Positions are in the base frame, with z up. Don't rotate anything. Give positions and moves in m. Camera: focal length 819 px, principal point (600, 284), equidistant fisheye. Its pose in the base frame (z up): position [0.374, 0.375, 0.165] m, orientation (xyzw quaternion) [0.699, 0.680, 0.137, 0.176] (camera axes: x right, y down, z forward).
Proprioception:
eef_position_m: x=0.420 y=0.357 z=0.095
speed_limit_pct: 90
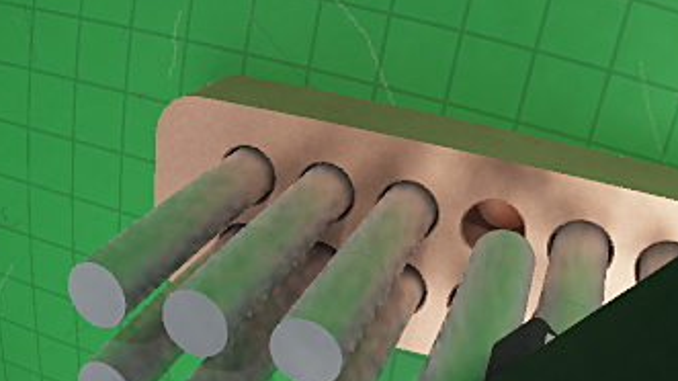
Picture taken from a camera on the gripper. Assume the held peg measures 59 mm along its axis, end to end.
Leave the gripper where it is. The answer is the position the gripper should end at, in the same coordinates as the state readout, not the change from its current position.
x=0.420 y=0.357 z=0.095
